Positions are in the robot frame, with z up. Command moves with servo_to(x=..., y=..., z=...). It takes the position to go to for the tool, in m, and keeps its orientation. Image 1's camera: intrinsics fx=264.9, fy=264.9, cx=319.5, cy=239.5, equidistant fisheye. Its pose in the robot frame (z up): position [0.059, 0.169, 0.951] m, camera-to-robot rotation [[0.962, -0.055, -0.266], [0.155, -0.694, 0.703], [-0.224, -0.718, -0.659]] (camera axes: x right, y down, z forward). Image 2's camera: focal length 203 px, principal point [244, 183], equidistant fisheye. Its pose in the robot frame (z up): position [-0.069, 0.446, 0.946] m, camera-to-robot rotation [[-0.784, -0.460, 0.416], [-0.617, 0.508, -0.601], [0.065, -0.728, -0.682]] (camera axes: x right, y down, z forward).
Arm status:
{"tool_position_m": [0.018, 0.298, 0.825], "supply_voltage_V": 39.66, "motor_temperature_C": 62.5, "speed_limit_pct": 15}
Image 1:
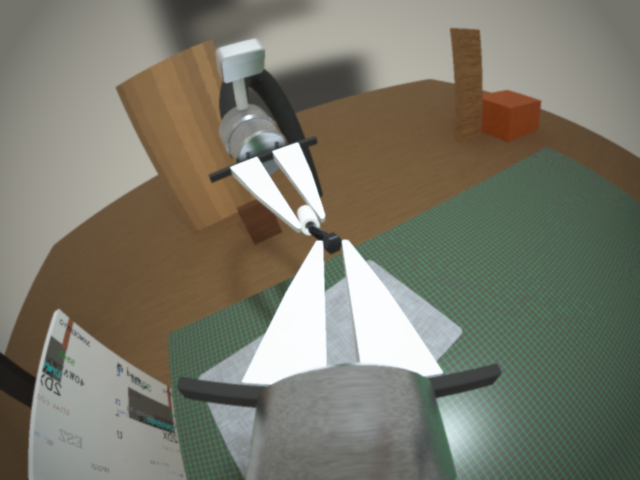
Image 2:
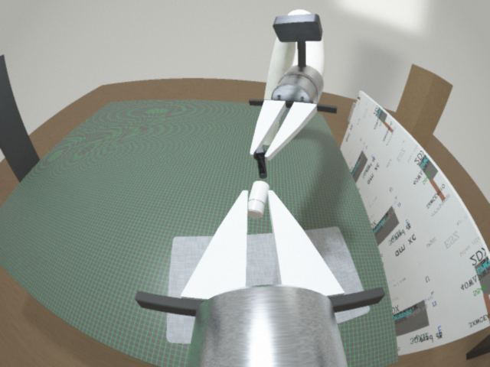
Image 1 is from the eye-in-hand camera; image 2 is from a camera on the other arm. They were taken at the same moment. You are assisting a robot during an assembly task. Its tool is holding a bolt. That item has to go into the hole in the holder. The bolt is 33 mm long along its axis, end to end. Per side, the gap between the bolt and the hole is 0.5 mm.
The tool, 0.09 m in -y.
servo_to(x=0.018, y=0.208, z=0.825)
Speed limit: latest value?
15%
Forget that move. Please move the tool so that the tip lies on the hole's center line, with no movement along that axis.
servo_to(x=0.018, y=0.297, z=0.823)
